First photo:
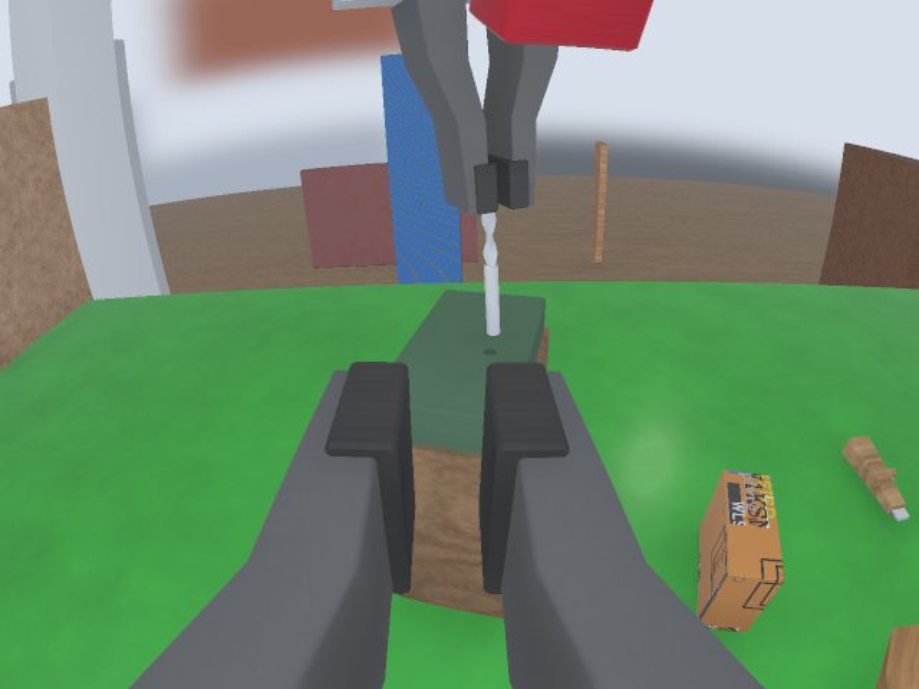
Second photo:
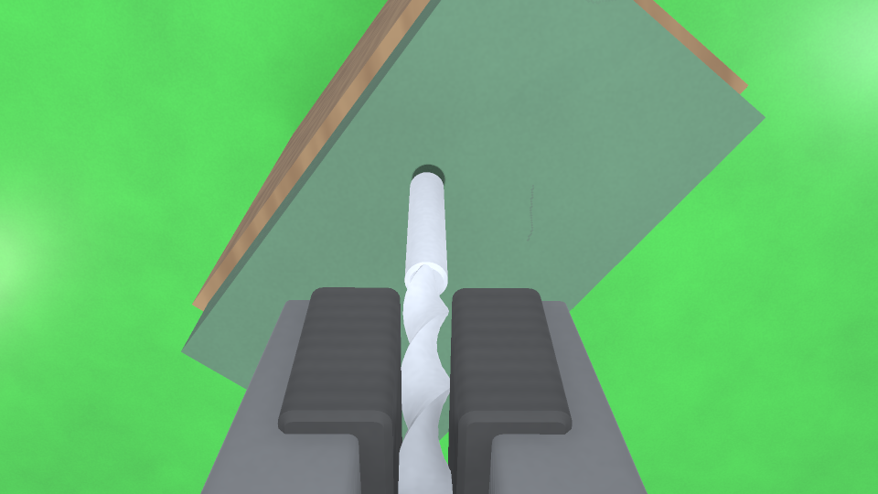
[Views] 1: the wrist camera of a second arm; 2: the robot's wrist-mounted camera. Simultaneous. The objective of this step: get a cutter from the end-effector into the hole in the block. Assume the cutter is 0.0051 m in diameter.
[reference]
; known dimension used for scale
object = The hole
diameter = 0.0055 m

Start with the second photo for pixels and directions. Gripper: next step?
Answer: Shift the cutter 2.9 mm away from the camera. Then slide it straight in.
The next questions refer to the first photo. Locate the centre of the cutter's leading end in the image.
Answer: (493, 333)
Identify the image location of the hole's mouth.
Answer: (490, 351)
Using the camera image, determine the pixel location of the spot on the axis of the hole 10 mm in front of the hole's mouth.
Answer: (490, 329)
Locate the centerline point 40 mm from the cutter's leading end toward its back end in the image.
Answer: (489, 234)
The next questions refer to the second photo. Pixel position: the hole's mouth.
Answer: (428, 180)
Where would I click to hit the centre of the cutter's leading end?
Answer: (426, 186)
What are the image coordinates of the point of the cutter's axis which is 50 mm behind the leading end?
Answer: (425, 402)
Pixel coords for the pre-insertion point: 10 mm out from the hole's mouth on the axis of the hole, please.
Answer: (426, 205)
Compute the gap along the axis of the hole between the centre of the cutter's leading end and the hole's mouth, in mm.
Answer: 9.7 mm
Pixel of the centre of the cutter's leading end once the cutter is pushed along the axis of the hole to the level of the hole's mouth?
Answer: (428, 163)
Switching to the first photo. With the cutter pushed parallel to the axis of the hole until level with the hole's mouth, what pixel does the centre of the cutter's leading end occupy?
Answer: (493, 355)
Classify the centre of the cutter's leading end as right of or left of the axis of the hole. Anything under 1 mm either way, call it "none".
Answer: right
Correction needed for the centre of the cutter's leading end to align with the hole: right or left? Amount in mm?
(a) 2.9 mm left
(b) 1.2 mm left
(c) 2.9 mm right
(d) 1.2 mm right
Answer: b
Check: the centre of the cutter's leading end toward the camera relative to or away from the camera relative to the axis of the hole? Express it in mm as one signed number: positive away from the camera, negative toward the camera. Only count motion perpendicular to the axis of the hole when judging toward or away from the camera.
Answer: -2.7
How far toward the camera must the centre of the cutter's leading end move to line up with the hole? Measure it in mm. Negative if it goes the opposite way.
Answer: -2.7
